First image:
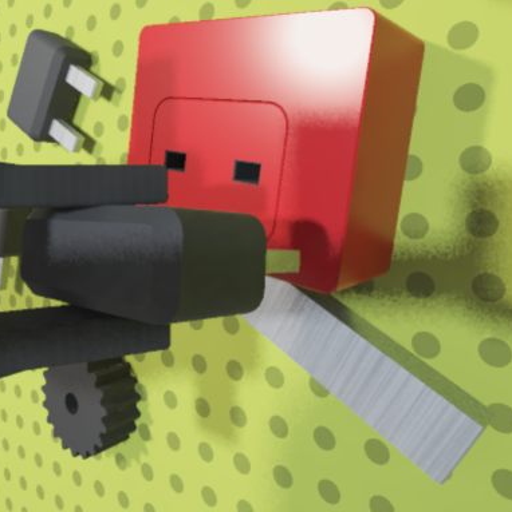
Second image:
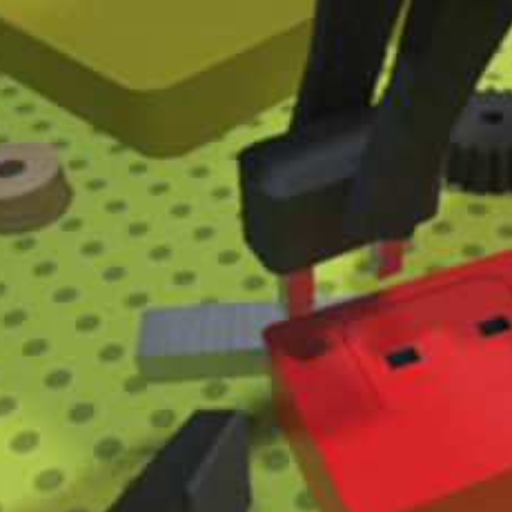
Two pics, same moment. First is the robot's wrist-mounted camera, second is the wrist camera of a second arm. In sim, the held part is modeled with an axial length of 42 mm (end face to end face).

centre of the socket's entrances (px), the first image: (208, 166)
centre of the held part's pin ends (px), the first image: (241, 255)
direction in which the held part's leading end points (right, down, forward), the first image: [0.71, 0.08, 0.70]
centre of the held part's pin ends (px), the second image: (342, 290)
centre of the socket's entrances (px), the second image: (448, 341)
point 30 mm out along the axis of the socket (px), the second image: (449, 233)
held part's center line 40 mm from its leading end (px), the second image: (345, 141)
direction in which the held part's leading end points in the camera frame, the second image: [-0.12, 0.70, 0.71]
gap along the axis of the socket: 8 mm
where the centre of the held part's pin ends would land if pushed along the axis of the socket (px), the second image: (344, 315)
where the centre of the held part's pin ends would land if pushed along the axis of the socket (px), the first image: (260, 252)
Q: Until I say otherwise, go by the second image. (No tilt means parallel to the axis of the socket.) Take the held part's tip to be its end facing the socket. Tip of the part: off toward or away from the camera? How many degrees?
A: Away, 4°
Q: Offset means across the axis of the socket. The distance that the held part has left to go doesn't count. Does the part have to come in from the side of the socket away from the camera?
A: Yes
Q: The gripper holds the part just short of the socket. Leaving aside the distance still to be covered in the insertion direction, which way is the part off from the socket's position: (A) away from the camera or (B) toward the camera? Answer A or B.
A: A
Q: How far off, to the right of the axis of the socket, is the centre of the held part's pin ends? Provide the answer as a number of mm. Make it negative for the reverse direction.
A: -22
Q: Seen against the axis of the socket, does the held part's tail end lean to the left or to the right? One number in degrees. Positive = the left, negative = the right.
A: -5
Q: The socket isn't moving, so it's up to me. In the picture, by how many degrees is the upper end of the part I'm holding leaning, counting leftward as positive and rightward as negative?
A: -5°
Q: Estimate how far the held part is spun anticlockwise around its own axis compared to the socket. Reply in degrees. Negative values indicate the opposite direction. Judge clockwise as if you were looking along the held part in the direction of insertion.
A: 10
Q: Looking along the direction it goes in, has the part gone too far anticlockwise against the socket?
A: Yes
